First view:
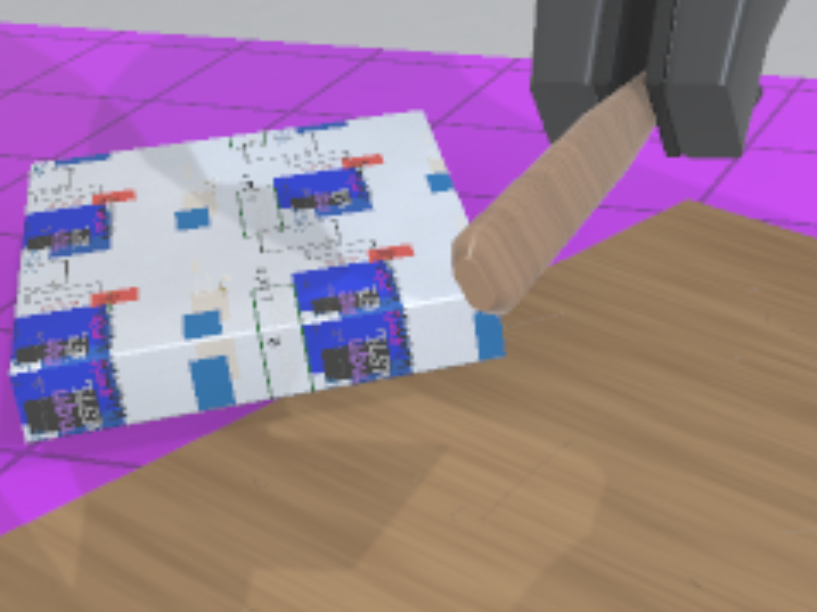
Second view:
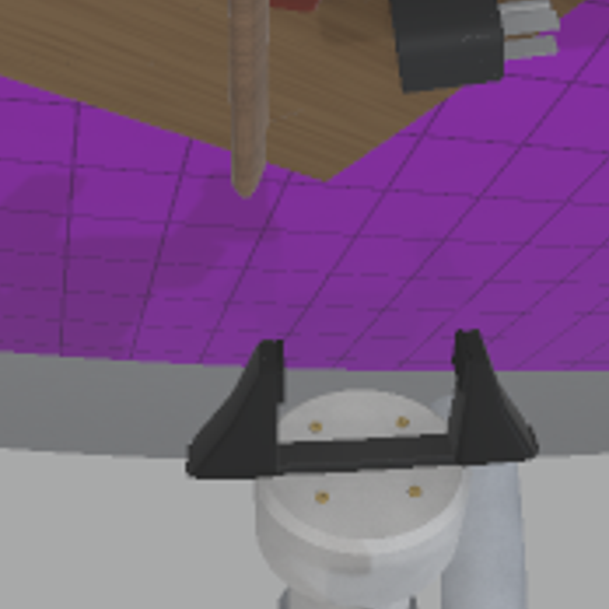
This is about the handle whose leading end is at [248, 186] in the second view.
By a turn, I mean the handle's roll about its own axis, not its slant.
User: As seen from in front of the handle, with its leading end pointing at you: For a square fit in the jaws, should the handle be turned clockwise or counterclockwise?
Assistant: clockwise
